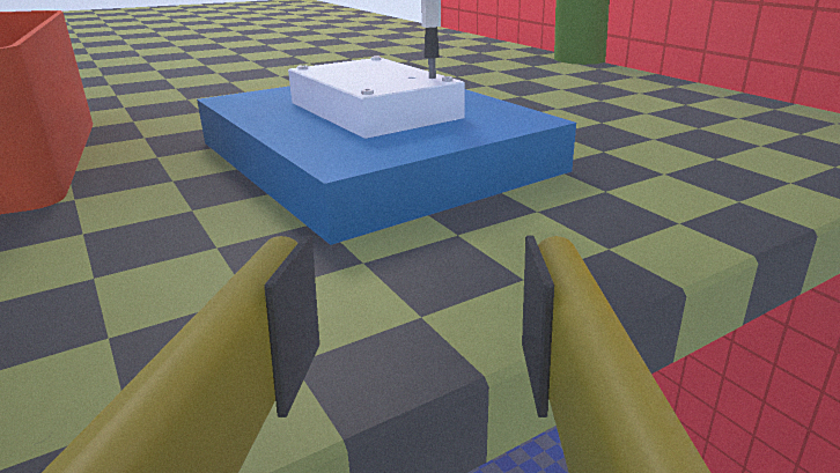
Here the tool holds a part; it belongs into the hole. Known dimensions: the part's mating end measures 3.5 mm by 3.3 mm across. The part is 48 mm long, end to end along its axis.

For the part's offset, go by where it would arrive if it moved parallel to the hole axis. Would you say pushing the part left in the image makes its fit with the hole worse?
No
